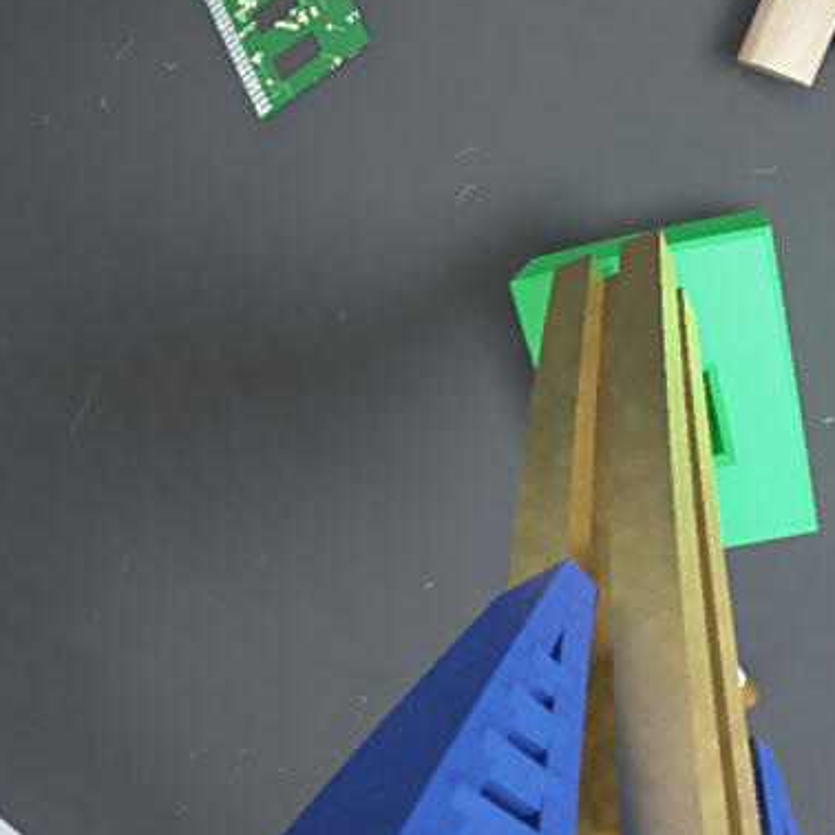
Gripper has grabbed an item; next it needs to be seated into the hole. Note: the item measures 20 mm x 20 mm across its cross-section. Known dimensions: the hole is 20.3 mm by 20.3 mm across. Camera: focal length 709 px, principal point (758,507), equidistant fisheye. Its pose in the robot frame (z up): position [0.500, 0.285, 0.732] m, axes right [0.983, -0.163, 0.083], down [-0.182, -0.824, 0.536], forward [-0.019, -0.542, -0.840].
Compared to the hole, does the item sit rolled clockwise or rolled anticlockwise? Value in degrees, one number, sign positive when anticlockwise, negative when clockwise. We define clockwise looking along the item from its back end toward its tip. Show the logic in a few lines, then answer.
Across its tip, its midline runs from (576,308) to (678,274)
Matched to the hole, that would run from (574,303) to (680,279)
So it's rolled about 7° anticlockwise
Final answer: 7
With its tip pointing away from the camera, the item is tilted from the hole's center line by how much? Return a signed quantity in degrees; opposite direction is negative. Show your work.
Tip at (626,291)
50 mm back along its center line: (624,496)
If it were straight, that would be at (590,400)
The difference has a component of 99.0 px further from the camera
At about 7.07 px/mm, that's 99.0 / 7.07 = 14.0 mm
Its back end leans asin(14.0 / 50) = 16° that way, so its tip points nearer to the camera
Final answer: -16
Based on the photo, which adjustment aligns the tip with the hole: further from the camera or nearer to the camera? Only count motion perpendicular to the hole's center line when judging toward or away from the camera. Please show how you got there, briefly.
Tip at (626,291), hole at (670,426)
Gap along the axis ≈ 8.6 mm
Pushed straight in, it lands at (630,279)
Its miss has a component of 139.4 px nearer to the camera
Scale that way ≈ 4.62 px/mm
Offset = 139.4 / 4.62 = 30.2 mm
Final answer: Further
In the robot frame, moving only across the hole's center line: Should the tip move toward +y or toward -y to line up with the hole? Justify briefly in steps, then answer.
Move to the right ≈ 12.6 mm, along [0.93, -0.36, 0.00]
Move further from the camera ≈ 30.2 mm, along [-0.36, -0.93, 0.00]
y: 12.6 × -0.36 + 30.2 × -0.93 = -32.6 mm
Final answer: -y
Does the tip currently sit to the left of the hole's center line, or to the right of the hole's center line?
Left
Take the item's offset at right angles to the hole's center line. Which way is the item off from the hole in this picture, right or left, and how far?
Left, 12.6 mm
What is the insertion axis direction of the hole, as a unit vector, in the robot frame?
[0.00, 0.00, -1.00]
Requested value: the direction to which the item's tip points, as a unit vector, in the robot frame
[0.00, 0.30, -0.95]
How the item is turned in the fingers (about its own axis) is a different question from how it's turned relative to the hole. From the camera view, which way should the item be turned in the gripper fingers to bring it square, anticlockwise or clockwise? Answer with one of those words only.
anticlockwise
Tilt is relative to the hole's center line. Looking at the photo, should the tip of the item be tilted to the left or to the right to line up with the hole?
To the right.
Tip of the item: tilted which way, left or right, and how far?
6° to the left
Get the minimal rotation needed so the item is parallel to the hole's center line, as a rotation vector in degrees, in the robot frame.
[-18, 0, 0]
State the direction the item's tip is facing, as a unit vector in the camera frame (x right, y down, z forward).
[-0.13, -0.76, 0.64]
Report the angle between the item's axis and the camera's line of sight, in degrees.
32°
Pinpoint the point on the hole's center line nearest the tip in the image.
(669,444)
